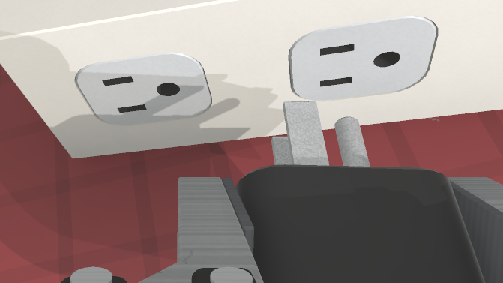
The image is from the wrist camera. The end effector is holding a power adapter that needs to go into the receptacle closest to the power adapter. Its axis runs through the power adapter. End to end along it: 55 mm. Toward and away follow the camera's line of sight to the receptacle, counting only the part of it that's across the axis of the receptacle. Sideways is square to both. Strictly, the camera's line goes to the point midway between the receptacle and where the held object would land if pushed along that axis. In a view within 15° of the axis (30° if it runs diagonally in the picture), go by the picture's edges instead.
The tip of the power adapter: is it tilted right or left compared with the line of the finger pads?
right
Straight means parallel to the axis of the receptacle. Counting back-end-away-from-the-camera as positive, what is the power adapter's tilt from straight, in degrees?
-3.0 degrees
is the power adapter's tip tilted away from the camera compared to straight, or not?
yes
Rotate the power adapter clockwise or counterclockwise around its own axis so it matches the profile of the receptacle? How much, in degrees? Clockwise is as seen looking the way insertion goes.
14.5 degrees counterclockwise
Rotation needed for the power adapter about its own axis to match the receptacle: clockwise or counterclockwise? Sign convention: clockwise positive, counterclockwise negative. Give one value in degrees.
-14.5
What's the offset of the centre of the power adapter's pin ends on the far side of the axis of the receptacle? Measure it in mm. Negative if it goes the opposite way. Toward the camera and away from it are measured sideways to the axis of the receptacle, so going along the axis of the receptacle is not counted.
-8.2
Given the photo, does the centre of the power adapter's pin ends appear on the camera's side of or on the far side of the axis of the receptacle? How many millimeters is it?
8.2 mm to the camera's side
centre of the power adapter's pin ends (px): [317, 121]
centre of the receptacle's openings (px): [359, 63]
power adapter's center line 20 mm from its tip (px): [335, 211]
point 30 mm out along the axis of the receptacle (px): [392, 183]
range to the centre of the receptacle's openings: 13.8 cm
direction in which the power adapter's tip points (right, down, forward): [0.03, -0.78, 0.62]
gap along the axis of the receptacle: 17.7 mm
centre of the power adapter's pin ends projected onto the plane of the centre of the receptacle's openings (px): [304, 53]
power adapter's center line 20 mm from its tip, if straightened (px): [335, 213]
